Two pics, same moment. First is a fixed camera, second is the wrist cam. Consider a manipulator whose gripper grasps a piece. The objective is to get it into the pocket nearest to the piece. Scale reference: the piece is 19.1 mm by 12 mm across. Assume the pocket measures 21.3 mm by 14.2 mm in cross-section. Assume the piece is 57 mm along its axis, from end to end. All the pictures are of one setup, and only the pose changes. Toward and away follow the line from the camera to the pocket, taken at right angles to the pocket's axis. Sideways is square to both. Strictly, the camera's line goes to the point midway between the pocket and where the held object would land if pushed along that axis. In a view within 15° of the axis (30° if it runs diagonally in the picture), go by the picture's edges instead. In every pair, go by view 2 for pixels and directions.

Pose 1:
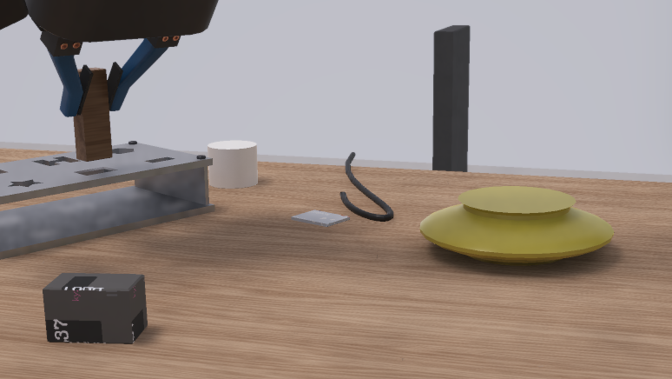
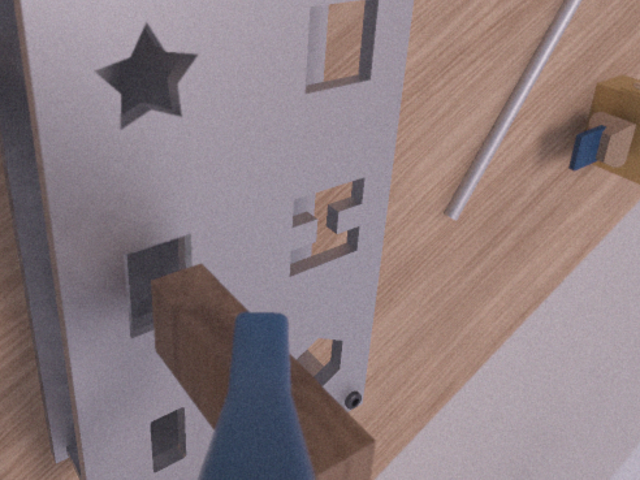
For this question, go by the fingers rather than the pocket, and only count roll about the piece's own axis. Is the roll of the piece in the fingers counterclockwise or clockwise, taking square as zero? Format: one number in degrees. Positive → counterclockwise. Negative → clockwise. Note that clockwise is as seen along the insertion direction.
0
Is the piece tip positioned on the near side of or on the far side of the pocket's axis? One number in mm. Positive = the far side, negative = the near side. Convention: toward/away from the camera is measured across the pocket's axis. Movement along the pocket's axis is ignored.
0.0
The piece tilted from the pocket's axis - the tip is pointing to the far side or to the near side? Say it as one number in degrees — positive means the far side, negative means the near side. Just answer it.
0
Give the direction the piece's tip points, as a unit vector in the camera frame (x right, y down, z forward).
[-0.57, -0.39, 0.72]
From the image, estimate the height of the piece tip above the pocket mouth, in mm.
8.2 mm

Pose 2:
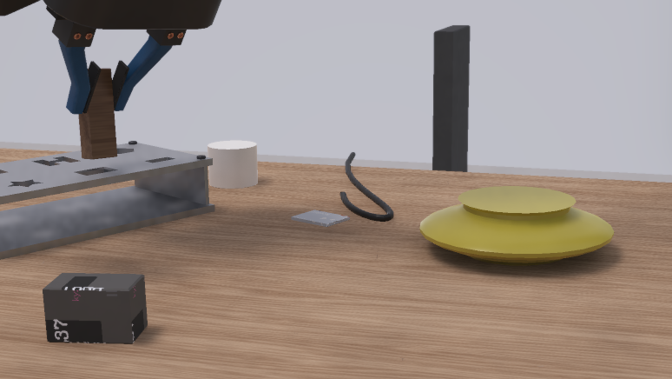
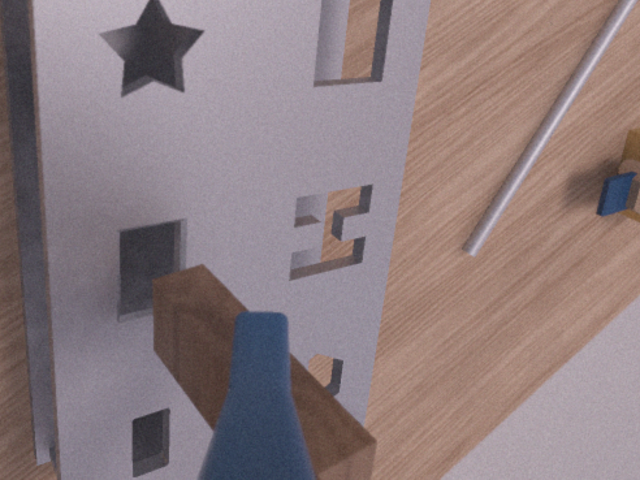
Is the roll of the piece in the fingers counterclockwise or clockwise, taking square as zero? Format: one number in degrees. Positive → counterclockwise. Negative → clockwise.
-2
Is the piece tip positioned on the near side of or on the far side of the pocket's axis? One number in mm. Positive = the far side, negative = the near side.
+6.3
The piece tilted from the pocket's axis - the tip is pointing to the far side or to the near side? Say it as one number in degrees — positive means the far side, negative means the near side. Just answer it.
-5
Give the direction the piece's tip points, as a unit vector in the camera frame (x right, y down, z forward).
[-0.57, -0.39, 0.72]
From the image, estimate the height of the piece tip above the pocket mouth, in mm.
7.6 mm

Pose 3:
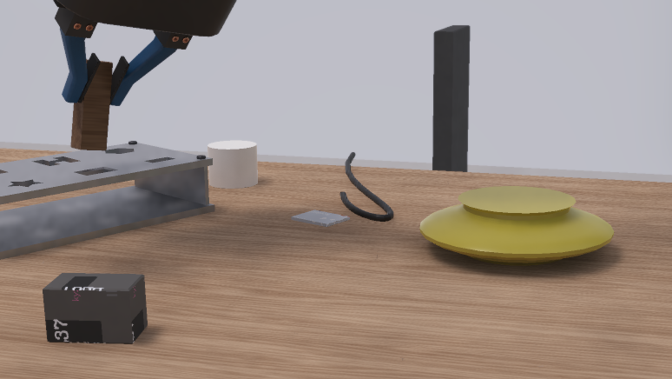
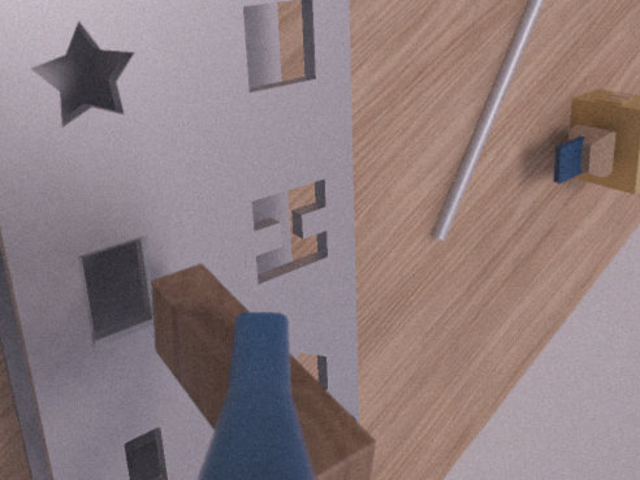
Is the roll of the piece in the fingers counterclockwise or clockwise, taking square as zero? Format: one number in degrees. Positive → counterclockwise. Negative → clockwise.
0
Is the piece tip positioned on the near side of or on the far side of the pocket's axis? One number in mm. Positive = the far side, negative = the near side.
+4.7
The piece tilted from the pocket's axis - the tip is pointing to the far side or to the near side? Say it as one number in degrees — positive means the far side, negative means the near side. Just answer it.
-8
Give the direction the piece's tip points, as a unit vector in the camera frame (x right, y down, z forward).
[-0.57, -0.39, 0.72]
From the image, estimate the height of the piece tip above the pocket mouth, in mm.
13.3 mm
